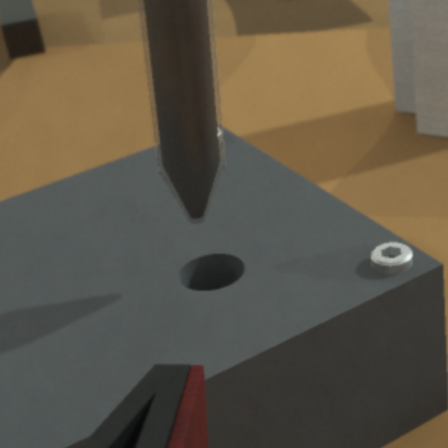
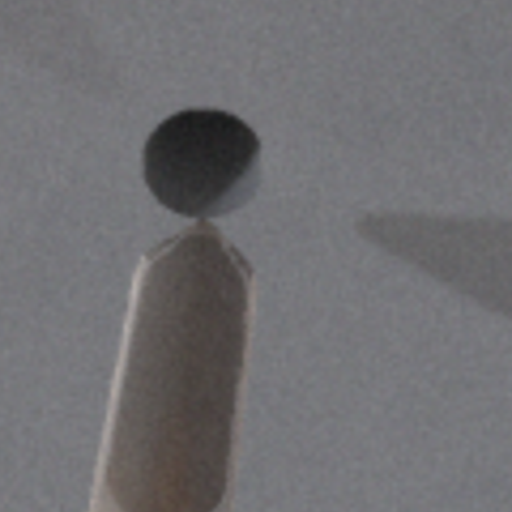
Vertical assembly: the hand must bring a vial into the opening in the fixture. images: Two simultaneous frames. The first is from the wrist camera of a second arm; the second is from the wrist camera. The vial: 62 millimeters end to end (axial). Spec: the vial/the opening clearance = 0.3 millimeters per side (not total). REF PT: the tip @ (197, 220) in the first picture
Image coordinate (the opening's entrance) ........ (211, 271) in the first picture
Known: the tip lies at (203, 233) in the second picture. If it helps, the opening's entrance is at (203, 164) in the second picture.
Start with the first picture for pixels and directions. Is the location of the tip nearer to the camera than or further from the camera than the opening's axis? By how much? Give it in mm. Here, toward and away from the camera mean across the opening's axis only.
1.1 mm further

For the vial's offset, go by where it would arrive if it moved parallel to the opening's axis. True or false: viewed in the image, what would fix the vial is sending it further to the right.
True

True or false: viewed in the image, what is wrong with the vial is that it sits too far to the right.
False

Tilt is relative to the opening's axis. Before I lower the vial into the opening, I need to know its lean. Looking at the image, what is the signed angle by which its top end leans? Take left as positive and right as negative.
-4.4°

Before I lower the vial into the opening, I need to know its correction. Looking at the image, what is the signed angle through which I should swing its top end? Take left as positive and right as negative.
4.4°
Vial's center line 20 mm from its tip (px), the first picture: (184, 94)
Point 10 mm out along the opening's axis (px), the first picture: (201, 215)
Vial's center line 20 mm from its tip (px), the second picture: (183, 368)
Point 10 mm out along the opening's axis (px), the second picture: (202, 226)
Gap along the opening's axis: 8.8 mm
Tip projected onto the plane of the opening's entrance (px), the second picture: (203, 178)
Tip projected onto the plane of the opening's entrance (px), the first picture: (206, 268)

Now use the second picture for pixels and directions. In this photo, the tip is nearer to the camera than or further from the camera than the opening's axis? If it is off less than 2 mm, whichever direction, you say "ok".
ok
